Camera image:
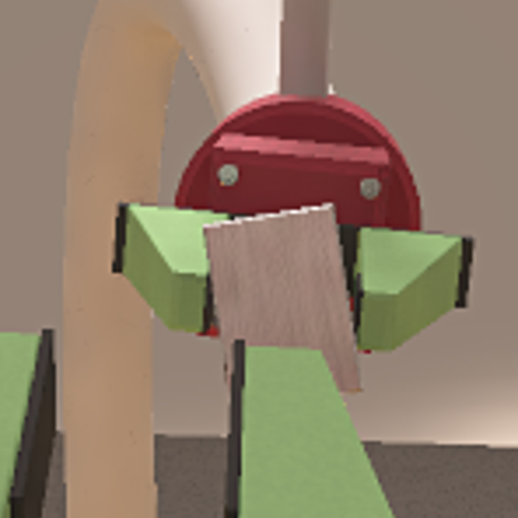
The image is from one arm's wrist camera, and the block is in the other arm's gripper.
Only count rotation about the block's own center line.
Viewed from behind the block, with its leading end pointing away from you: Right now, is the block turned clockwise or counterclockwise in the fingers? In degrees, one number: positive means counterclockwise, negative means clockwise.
-15
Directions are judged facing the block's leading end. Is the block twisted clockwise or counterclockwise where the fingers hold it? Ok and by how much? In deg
15 degrees counterclockwise
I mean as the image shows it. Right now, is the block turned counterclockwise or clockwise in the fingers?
Counterclockwise
